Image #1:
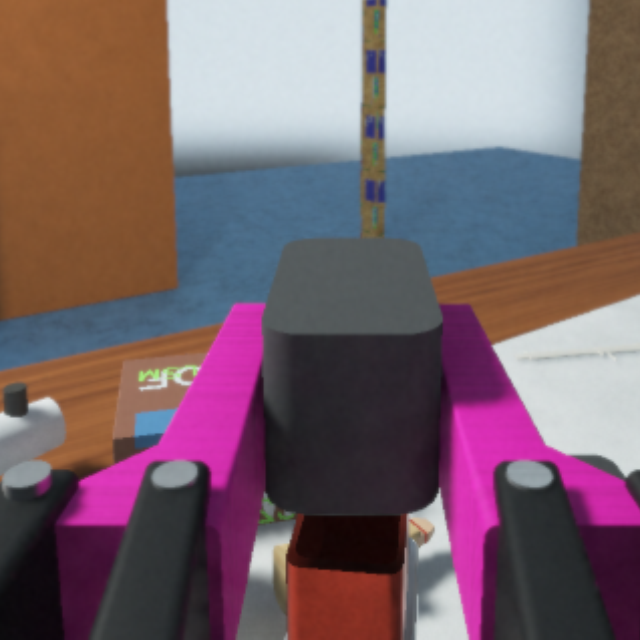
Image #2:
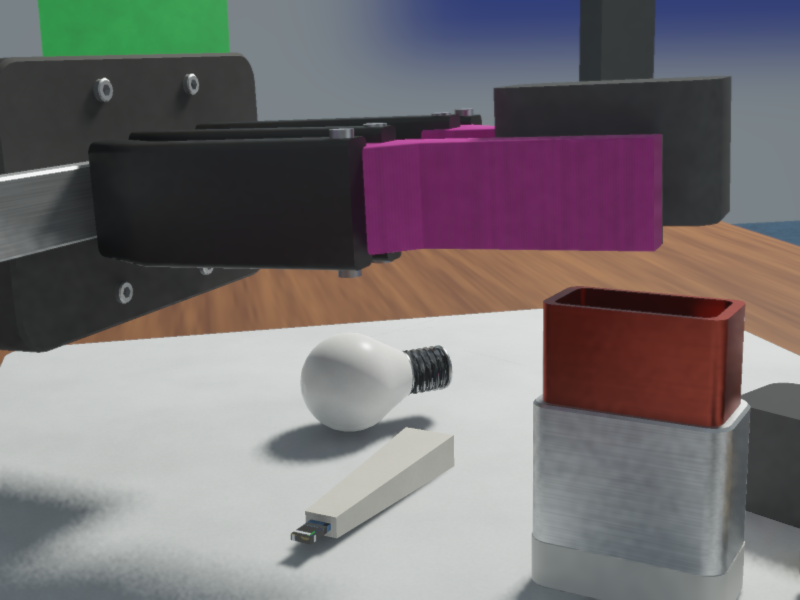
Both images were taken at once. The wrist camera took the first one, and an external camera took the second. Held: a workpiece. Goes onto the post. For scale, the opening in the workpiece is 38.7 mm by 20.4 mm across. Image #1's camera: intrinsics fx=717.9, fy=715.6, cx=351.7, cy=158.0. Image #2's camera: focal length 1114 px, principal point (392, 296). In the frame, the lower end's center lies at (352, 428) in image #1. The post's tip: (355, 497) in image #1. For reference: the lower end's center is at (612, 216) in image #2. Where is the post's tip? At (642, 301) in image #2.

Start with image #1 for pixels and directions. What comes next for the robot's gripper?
Roll the workpiece 6.6° clockwise, as seen from its rear end. Shift the workpiece 6.4 mm away from the camera. Then push it straight on.
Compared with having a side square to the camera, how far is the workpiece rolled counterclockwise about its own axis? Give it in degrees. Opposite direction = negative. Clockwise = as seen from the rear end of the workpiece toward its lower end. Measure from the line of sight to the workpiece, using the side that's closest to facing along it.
0.0
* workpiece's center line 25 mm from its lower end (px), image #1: (352, 284)
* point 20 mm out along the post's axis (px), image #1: (356, 391)
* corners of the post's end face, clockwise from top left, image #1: (320, 438), (411, 444), (403, 576), (282, 566)
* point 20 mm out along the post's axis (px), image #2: (645, 201)
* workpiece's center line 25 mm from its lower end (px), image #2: (611, 87)
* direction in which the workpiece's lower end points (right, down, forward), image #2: [0.05, 0.98, 0.20]
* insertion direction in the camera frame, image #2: [0.02, 0.98, 0.22]
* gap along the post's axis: 16.7 mm
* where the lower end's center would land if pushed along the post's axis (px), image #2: (611, 299)
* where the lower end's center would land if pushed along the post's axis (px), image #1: (351, 520)
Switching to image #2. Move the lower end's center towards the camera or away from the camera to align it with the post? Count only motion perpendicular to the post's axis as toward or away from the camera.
towards
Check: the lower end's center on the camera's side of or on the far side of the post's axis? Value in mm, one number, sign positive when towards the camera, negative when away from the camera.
-1.9
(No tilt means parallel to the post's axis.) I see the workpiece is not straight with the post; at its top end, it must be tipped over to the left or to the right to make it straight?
It must be tipped to the right.
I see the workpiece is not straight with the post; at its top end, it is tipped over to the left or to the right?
It is tipped to the left.
